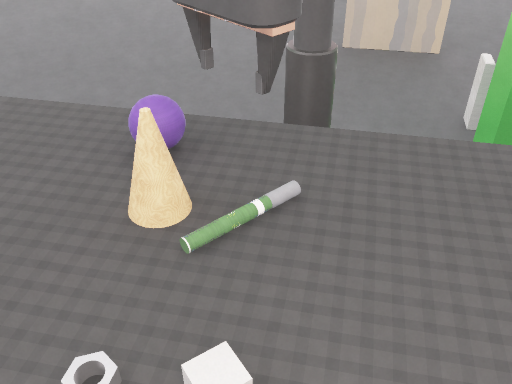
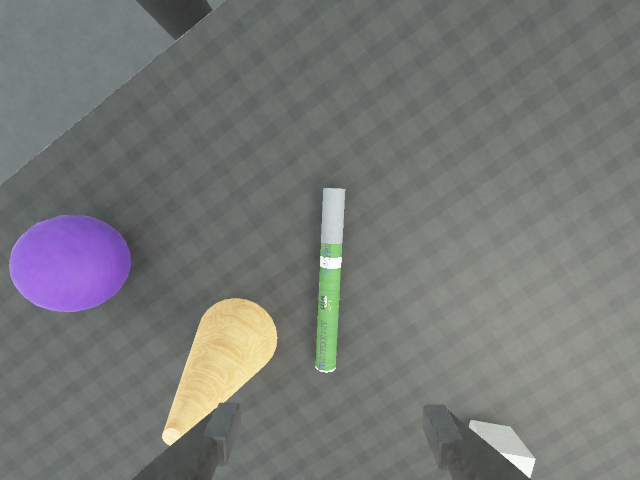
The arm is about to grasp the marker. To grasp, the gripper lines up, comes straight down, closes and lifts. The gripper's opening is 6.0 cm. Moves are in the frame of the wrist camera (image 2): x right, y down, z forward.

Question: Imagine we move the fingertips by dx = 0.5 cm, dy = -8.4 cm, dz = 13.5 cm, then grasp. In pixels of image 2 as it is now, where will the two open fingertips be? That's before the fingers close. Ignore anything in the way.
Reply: [292, 206] and [372, 205]

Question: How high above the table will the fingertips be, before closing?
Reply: 0.7 cm

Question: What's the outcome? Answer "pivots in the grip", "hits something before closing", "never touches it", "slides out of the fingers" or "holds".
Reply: holds
